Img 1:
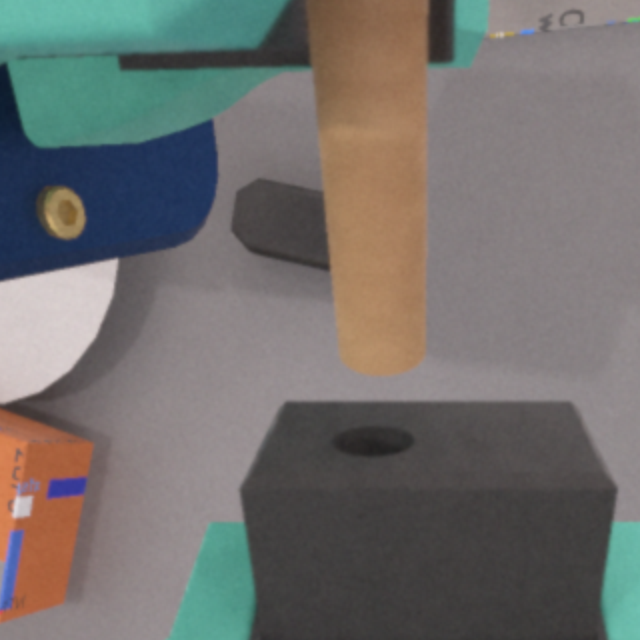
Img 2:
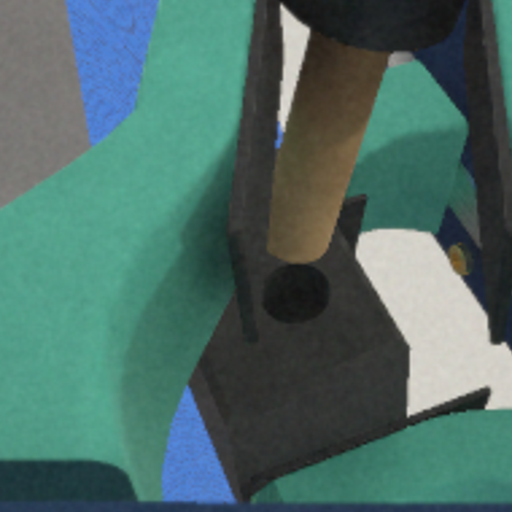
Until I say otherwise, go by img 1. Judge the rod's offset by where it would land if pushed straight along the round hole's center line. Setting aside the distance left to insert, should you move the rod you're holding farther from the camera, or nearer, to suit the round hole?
Farther

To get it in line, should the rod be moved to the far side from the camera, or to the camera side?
To the far side from the camera, 1 mm.

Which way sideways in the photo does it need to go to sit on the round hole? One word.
left

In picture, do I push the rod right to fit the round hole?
No

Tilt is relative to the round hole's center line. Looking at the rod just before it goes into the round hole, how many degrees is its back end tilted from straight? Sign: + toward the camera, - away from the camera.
+16°
